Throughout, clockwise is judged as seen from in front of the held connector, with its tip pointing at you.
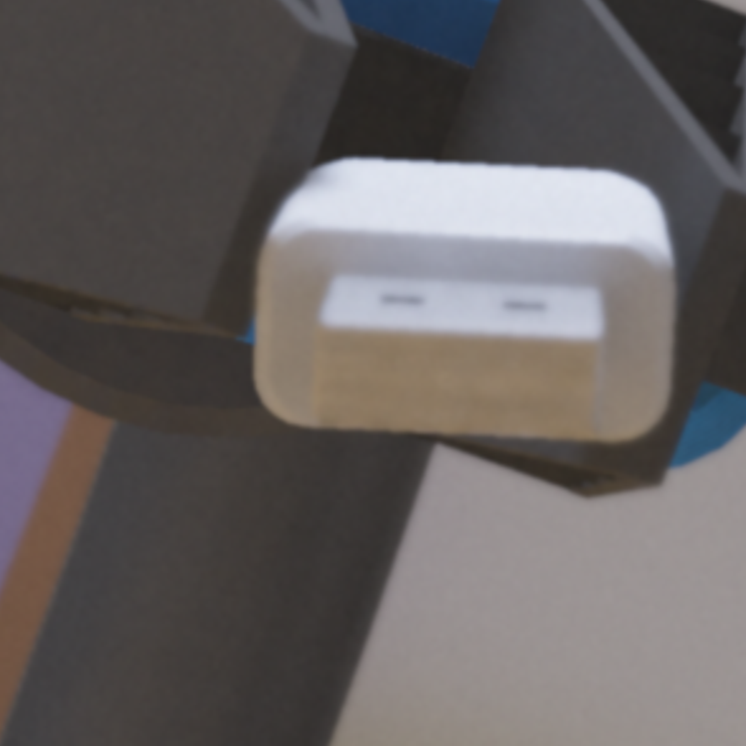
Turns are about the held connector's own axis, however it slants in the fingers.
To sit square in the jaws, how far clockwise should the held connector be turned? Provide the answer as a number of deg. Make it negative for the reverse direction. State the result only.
18.6
